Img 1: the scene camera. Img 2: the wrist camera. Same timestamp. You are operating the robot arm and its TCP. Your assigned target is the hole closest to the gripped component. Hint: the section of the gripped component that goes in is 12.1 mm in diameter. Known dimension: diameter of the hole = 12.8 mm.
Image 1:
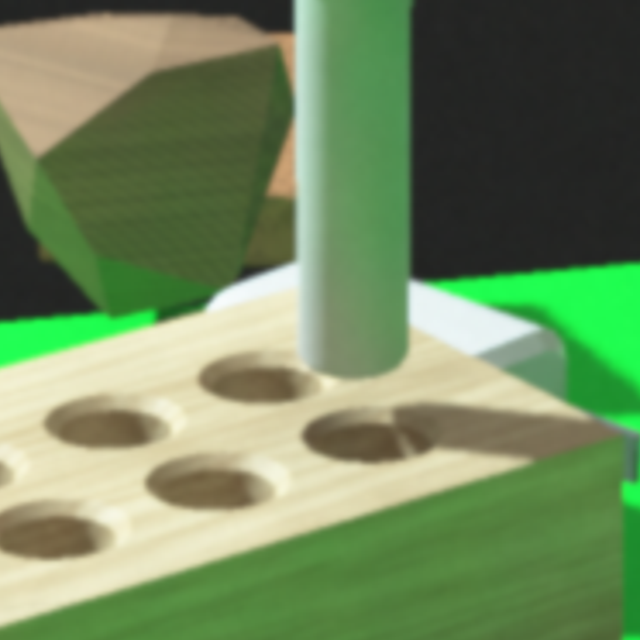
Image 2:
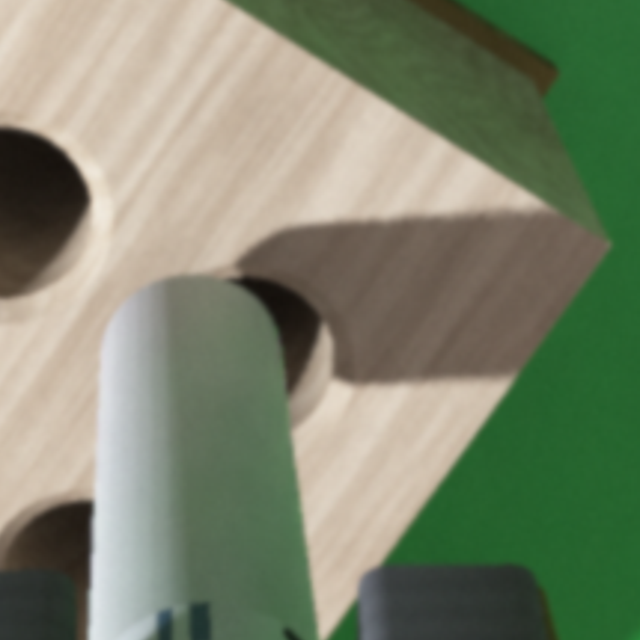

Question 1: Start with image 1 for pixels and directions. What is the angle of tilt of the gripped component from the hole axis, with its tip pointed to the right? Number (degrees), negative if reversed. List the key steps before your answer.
Tip at (353, 359)
30 mm back along its center line: (353, 101)
If it were straight, that would be at (349, 97)
The difference has a component of 3.8 px to the right
At about 9.42 px/mm, that's 3.8 / 9.42 = 0.4 mm
Its rear end leans asin(0.4 / 30) = 1° that way, so its tip points to the left
Answer: -1
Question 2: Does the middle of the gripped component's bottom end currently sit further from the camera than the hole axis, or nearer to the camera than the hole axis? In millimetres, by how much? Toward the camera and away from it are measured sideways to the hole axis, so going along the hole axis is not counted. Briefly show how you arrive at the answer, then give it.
Image 1: tip at (353, 359), hole at (372, 434)
Image 2: tip at (190, 351), hole at (244, 368)
Let g be the gap along the axis, d the offset away from image 1's camera, and s the offset to the right in image 1
s ≈ -2.0 mm
In image 1 it looks 8.3 mm out along the axis: 0.92 g + 0.4 d = 8.3
In image 2 it looks -1.2 mm out along the axis: 0.38 g - 0.87 d - 0.31 s = -1.2
Solving: g = 6.8 mm, d = 5.1 mm
Answer: further, 5.1 mm
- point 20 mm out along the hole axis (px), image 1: (370, 262)
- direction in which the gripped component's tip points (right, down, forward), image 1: [0.02, 0.87, 0.49]
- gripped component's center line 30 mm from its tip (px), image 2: (200, 564)
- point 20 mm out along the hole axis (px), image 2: (248, 489)
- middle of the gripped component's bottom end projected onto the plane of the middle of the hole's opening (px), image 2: (191, 315)
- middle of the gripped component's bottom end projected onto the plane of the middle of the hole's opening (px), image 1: (354, 416)
